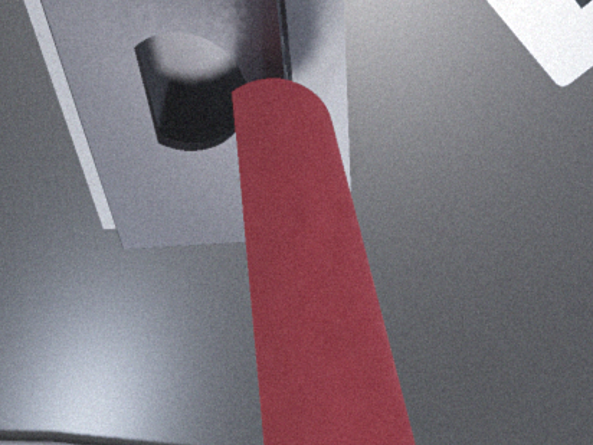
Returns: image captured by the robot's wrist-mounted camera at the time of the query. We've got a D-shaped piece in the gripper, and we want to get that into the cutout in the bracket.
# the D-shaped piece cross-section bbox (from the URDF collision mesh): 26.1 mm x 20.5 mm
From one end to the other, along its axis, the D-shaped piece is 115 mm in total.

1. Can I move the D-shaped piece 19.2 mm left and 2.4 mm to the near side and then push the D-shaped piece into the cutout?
No. Swing the D-shaped piece's back end 6.0° left, pivoting on its tip. Turn it 2.9° counterclockwise, as seen from its back end. Then make that move, and guide it straight in.
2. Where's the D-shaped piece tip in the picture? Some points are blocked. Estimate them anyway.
(271, 133)
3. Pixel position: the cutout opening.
(183, 95)
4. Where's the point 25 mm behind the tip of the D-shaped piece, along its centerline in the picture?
(282, 205)
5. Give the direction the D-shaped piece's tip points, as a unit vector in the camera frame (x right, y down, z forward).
[-0.14, -0.73, 0.67]
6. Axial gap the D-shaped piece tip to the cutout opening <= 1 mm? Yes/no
No
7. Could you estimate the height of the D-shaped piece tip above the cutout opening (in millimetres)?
5.3
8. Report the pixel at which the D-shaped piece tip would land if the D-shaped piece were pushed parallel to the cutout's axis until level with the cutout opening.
(272, 120)
